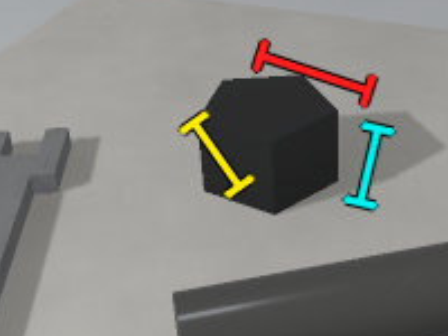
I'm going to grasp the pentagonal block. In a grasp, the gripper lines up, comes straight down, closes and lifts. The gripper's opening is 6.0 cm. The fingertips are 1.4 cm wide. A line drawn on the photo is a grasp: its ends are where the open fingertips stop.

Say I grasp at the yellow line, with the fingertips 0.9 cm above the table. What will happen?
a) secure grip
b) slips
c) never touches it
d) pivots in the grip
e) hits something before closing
e
